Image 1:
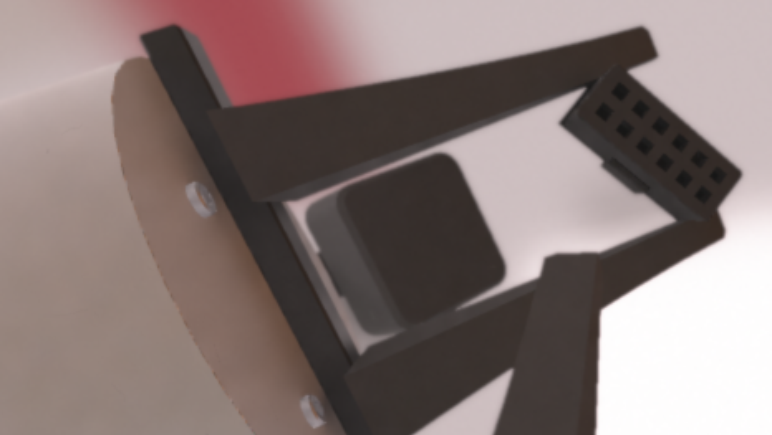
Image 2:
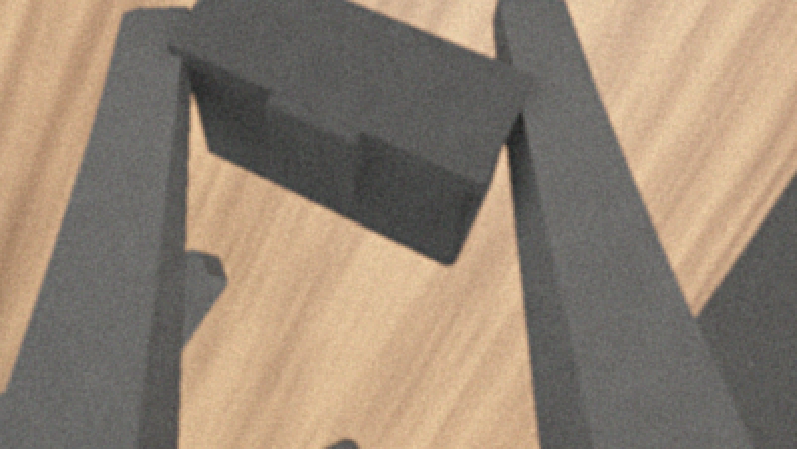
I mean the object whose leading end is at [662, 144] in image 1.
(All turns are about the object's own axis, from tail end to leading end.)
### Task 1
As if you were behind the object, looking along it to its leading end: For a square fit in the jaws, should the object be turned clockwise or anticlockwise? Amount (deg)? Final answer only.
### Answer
29° anticlockwise
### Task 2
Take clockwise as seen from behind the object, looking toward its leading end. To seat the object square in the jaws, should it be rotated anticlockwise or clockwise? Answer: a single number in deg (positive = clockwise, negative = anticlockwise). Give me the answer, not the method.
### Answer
-29
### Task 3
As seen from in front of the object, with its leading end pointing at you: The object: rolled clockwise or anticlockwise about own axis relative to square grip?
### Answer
anticlockwise
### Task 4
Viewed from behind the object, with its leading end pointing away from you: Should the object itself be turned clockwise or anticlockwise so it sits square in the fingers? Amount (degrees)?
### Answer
29° anticlockwise
